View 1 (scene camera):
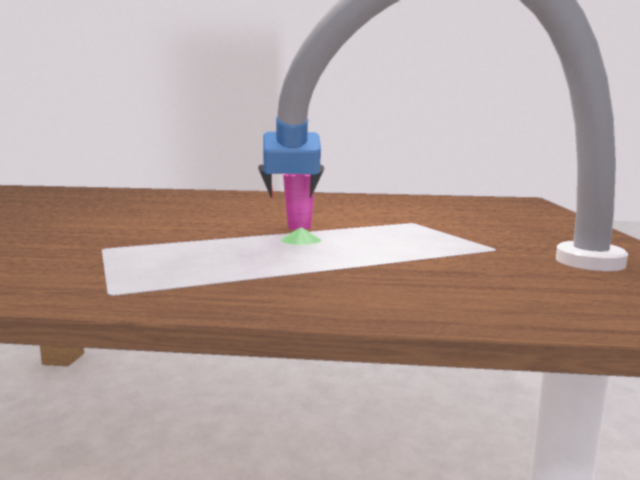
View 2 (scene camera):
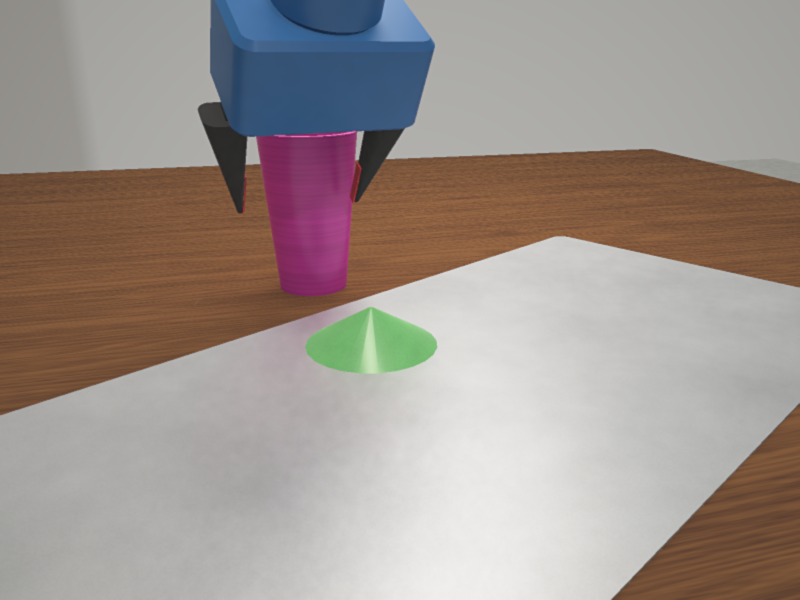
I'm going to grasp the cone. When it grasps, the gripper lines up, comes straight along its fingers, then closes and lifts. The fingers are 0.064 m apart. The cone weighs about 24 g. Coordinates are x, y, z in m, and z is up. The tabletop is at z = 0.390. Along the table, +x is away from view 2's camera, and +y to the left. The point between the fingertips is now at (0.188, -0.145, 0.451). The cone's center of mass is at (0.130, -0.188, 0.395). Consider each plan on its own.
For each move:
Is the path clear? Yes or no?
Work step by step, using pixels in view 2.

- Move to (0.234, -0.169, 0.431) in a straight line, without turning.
Path of the gripper's tip: (298, 204) to (346, 219)
Height above the table: 0.061 m to 0.041 m
After 0.034 m, a finger hits the cup at (277, 215).
Answer: No

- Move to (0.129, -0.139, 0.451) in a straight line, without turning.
Path of the gripper's tip: (298, 204) to (269, 231)
Height above the table: 0.061 m to 0.061 m
Nothing is in the way.
Answer: Yes

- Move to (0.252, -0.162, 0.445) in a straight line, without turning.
Path of the gripper's tip: (298, 204) to (338, 192)
Height above the table: 0.061 m to 0.055 m
After 0.036 m, a finger hits the cup at (269, 199).
Answer: No

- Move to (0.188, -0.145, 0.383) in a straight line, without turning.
Path of the gripper's tip: (298, 204) to (304, 315)
Height above the table: 0.061 m to -0.007 m
After 0.061 m, a finger hits the table at (355, 298).
Answer: No
